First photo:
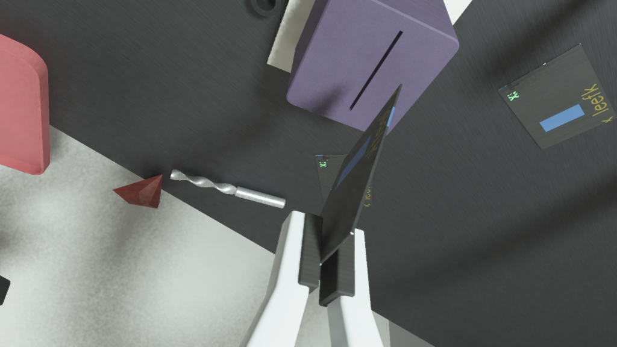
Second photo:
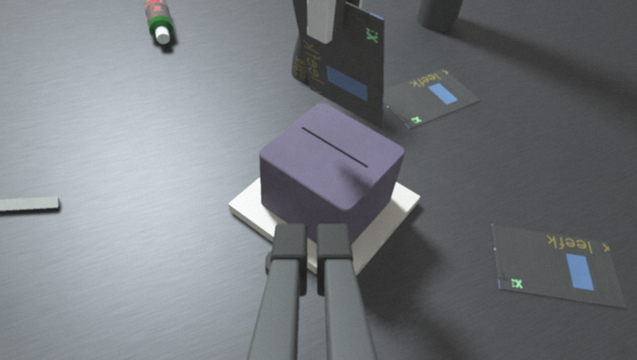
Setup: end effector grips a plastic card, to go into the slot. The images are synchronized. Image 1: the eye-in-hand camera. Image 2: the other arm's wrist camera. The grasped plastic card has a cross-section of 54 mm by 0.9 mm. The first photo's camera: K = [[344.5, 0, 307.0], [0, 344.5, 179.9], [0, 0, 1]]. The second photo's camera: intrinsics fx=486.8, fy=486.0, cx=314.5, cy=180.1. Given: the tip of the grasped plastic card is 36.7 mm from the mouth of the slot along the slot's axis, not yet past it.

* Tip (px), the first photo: (370, 125)
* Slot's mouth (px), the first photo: (372, 75)
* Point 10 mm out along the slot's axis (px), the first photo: (373, 86)
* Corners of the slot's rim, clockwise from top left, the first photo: (399, 31), (402, 32), (351, 110), (348, 109)
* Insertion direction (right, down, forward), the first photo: [0.08, -0.77, 0.63]
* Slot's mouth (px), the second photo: (333, 146)
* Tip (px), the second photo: (345, 108)
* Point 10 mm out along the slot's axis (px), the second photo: (335, 136)
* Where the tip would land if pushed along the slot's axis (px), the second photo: (339, 150)
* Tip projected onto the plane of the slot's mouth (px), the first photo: (368, 81)
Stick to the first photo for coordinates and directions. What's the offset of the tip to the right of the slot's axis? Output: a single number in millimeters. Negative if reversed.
-2.7
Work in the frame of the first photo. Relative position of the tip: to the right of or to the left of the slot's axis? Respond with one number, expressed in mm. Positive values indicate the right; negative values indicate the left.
-2.7
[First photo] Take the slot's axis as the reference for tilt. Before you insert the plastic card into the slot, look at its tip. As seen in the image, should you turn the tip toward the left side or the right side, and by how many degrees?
The left side, 14 degrees
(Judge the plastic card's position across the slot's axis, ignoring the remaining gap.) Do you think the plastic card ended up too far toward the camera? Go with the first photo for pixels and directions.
No
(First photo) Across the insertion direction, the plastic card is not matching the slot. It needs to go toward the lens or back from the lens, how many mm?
Toward the lens, 3.8 mm.
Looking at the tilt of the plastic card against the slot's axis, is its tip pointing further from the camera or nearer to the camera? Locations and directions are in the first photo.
Further
